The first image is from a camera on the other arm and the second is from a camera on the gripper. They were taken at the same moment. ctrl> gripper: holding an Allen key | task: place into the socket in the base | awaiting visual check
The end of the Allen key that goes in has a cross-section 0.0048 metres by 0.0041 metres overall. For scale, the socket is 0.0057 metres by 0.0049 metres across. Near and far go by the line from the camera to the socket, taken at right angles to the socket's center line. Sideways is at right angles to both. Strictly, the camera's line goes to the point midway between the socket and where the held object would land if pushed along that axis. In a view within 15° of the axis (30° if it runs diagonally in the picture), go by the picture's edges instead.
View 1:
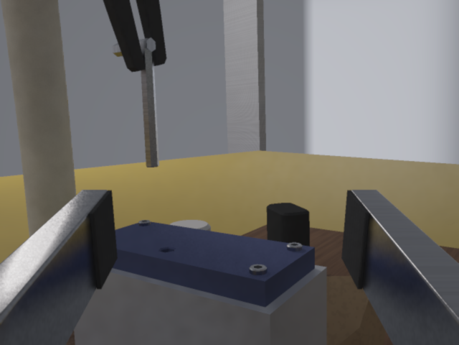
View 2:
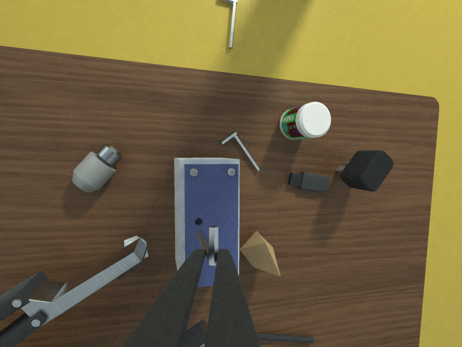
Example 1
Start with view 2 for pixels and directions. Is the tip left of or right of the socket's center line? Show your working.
Tip at (199, 233), socket at (198, 222)
Gap along the axis ≈ 31.4 mm
Pushed straight in, it lands at (192, 221)
Its miss has a component of 4.7 px left
Scale that way ≈ 1.47 px/mm
Offset = 4.7 / 1.47 = 3.2 mm
Answer: left

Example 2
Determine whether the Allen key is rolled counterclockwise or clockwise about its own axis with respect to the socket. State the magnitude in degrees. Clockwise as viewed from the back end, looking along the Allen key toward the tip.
Hard to tell from this view: somewhere between 28° clockwise and 6° counterclockwise. A closer look or another angle would help.

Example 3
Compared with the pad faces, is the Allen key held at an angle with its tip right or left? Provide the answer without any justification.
left

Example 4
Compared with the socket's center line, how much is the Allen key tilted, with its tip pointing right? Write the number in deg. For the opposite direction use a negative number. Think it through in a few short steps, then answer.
Tip at (199, 233)
30 mm back along its center line: (208, 250)
If it were straight, that would be at (208, 250)
The difference has a component of 0.0 px right
At about 2.1 px/mm, that's 0.0 / 2.1 = 0.0 mm
Its back end leans asin(0.0 / 30) = 0° that way
Answer: 0

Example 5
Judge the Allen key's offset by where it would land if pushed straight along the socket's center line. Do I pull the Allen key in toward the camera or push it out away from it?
Push it out away from the camera, 2.8 mm.
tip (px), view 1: (152, 166)
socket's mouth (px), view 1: (167, 249)
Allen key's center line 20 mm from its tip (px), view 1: (149, 109)
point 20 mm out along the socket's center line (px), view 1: (164, 196)
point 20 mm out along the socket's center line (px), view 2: (203, 229)
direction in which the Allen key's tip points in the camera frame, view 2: [-0.25, -0.07, 0.96]
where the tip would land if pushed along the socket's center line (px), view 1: (157, 252)
